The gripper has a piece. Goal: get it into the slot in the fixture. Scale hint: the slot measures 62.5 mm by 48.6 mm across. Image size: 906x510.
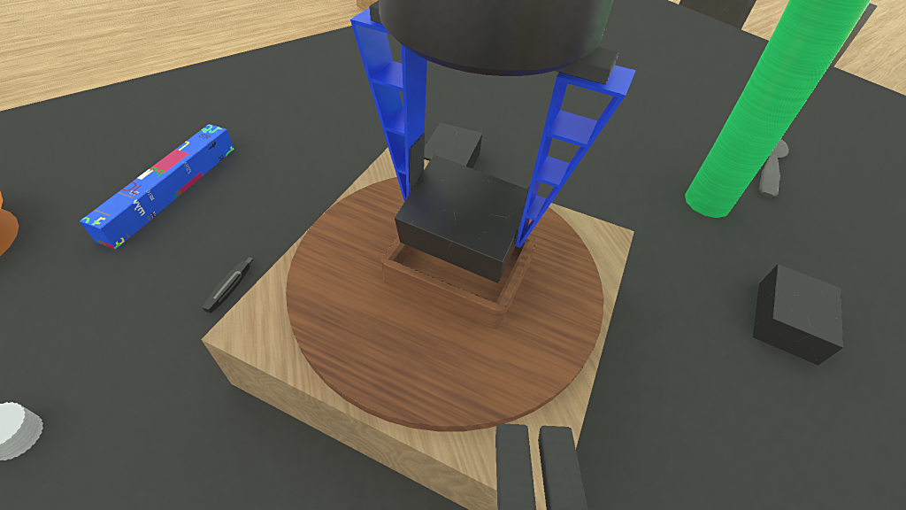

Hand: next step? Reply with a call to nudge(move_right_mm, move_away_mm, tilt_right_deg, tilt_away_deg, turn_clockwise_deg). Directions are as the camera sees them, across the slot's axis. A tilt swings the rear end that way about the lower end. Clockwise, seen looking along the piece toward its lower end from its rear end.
nudge(-0.7, 1.1, 3, 14, 0)
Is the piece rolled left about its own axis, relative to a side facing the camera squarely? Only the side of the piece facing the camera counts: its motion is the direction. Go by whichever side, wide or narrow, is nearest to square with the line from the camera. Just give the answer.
yes
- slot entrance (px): [461, 249]
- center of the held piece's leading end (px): [465, 230]
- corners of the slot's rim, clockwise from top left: [431, 206], [525, 240], [496, 300], [392, 258]
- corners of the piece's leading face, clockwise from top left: [435, 182], [528, 218], [498, 283], [400, 242]
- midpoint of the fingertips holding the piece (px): [466, 216]
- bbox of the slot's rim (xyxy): [392, 206, 525, 300]
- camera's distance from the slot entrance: 26.1 cm
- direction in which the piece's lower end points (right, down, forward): [0.01, 0.45, 0.89]
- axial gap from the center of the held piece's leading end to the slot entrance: 17.0 mm
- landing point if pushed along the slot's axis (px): [462, 250]
